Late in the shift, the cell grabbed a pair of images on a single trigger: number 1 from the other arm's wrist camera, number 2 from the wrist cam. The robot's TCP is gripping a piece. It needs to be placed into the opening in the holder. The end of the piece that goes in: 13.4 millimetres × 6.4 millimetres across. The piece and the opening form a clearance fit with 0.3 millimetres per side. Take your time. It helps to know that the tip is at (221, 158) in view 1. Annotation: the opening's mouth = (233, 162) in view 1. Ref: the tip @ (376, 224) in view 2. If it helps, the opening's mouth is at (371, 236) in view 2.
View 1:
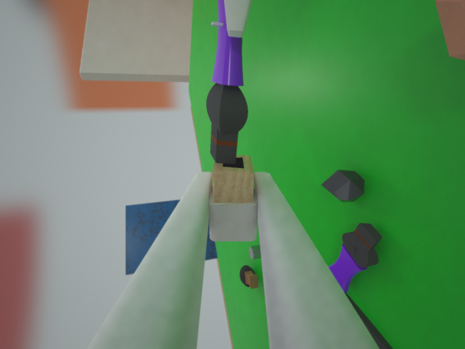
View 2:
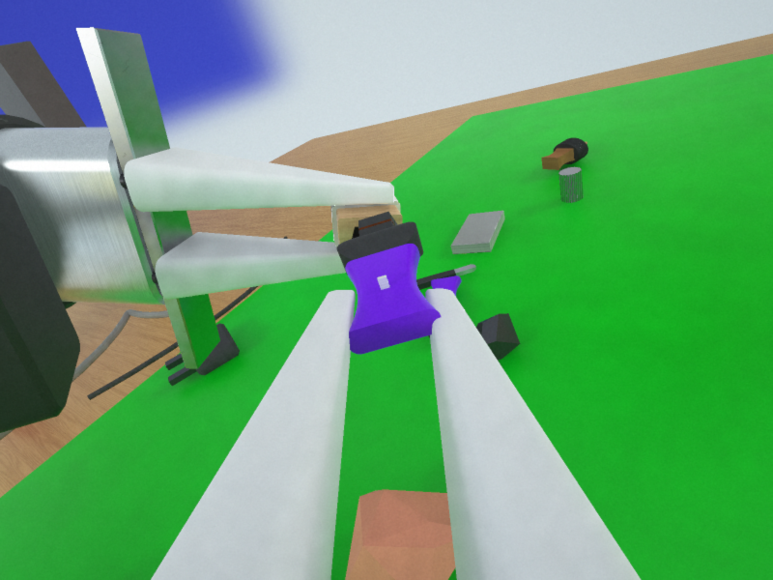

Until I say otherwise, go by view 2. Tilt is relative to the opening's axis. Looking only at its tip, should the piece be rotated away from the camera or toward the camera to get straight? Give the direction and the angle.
Away from the camera, 3°
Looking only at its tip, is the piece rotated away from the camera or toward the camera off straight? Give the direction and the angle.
Toward the camera, 3°
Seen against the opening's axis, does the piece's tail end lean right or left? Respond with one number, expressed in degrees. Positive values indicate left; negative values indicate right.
5
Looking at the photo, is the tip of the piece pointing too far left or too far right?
It's pointing too far right.
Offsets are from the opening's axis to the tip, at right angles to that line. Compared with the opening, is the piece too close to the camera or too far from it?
Too close
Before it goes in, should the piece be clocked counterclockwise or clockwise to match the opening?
clockwise
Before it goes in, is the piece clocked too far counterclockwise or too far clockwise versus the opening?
counterclockwise
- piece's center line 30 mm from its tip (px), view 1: (227, 64)
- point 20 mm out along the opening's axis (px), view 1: (233, 102)
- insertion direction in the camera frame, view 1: [0.00, 0.95, 0.31]
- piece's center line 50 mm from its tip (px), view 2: (392, 322)
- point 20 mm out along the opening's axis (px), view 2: (380, 261)
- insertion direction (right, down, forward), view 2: [-0.16, -0.46, 0.87]
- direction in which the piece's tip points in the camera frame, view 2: [-0.09, -0.53, 0.84]
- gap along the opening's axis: 1.1 mm
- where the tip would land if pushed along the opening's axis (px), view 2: (376, 223)
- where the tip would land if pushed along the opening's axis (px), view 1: (221, 161)
